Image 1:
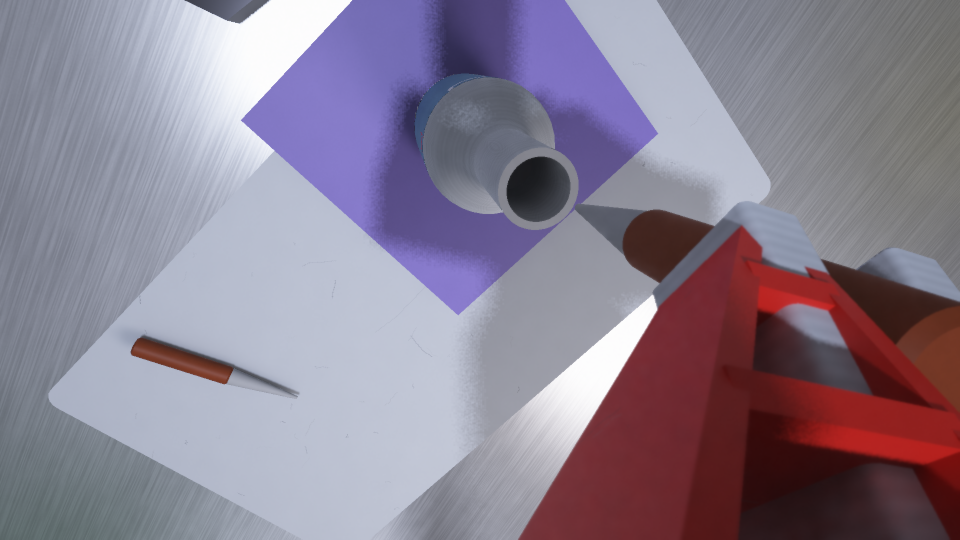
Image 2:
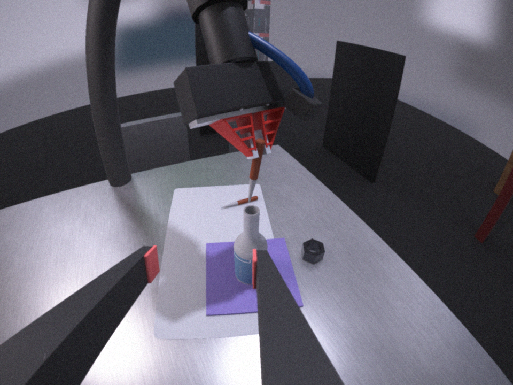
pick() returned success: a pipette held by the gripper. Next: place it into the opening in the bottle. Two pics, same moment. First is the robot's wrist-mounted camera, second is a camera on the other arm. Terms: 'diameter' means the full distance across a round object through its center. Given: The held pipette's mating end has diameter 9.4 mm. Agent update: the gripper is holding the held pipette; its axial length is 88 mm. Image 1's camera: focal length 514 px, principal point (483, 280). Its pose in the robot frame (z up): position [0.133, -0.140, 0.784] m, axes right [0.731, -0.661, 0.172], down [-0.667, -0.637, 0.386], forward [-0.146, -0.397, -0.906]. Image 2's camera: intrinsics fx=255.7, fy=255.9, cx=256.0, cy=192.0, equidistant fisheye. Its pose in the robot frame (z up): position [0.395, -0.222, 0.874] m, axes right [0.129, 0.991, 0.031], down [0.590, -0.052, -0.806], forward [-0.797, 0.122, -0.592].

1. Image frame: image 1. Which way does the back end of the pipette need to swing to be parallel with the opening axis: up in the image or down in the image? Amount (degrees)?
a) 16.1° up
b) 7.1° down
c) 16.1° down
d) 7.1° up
b
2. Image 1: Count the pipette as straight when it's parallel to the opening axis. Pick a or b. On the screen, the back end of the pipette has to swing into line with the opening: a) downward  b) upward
a
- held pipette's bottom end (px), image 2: (248, 202)
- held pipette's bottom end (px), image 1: (578, 207)
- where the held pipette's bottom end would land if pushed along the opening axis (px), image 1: (557, 191)
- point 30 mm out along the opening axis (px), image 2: (252, 192)
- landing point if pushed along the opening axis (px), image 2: (248, 212)
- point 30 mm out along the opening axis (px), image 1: (577, 222)
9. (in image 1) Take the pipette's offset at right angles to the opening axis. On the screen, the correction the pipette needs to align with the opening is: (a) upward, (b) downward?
(a) upward
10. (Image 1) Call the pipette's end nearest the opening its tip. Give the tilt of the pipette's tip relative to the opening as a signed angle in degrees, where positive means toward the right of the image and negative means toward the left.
+2.5°
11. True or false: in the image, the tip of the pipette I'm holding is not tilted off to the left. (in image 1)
True
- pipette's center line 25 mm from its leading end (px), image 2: (251, 187)
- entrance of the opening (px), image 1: (538, 190)
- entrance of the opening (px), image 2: (251, 210)
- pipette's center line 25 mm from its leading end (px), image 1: (619, 225)
